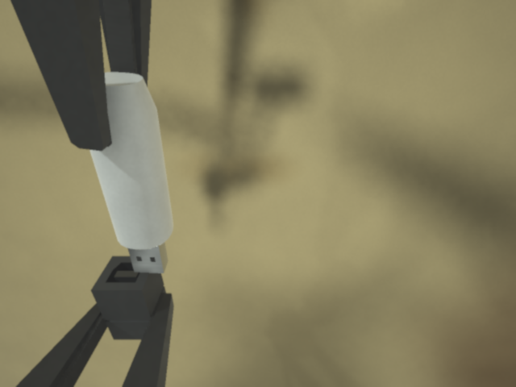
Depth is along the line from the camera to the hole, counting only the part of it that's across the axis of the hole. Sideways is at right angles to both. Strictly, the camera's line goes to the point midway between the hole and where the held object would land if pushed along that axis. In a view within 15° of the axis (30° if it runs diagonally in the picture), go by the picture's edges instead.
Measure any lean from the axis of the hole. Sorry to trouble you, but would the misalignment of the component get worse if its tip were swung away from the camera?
Yes
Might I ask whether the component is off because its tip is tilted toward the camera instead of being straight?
No
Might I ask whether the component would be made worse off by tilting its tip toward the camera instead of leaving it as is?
No
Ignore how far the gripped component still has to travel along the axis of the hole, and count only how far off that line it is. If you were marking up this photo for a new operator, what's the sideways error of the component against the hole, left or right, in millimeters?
Right, 7 mm
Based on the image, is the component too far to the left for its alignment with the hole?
No
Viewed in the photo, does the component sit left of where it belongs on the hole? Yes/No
No
